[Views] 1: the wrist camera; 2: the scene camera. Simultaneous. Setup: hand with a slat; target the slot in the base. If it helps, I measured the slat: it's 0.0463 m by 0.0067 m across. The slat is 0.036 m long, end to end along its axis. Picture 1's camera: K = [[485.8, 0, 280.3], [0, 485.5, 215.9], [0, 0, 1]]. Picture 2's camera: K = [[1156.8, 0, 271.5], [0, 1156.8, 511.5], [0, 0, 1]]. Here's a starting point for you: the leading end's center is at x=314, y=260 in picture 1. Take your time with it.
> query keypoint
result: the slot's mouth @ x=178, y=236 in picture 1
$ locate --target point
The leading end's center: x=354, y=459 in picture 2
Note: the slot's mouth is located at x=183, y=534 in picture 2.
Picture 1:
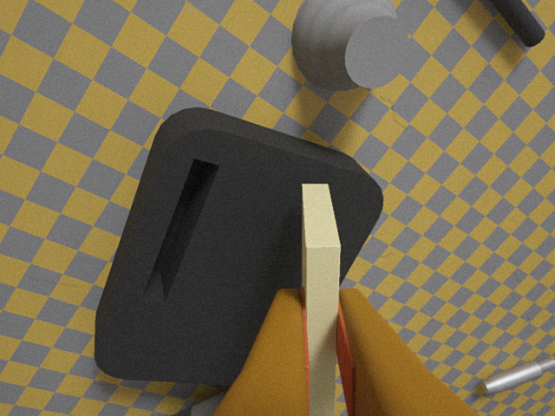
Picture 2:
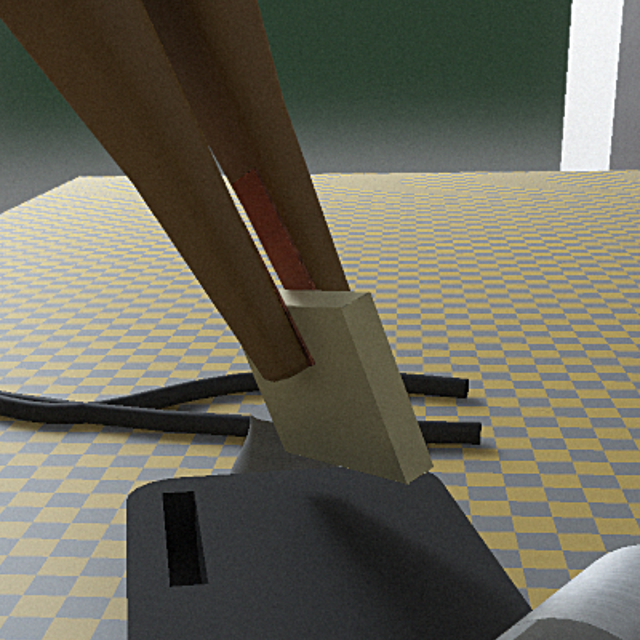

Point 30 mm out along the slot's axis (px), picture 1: x=194, y=309
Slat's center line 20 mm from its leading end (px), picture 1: x=317, y=299
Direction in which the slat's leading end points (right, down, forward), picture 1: [0.02, -0.40, 0.92]
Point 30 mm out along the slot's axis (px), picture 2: x=174, y=391
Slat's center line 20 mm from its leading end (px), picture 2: x=320, y=372
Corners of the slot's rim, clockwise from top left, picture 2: x=162, y=493, x=194, y=491, x=208, y=584, x=169, y=586
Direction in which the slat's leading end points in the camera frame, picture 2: [0.37, 0.85, 0.38]
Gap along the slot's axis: 11 mm
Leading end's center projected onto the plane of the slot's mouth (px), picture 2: x=353, y=508
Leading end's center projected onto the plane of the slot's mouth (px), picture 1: x=301, y=239
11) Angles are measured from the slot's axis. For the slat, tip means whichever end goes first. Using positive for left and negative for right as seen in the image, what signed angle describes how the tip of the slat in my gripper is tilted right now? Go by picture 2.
-20°
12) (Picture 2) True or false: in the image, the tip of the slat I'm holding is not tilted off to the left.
True
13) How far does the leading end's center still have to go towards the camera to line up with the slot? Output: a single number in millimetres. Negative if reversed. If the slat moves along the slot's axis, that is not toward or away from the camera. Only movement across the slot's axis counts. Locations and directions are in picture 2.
11
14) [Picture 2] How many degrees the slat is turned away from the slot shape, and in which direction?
24° counterclockwise
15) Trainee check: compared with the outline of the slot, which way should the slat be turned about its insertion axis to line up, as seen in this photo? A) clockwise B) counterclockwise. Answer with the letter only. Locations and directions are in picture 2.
A
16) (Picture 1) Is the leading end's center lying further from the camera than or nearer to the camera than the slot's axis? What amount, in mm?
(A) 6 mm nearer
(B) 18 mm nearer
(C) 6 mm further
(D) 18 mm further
D
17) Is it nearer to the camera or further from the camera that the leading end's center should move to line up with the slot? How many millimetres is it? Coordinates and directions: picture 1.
18 mm nearer
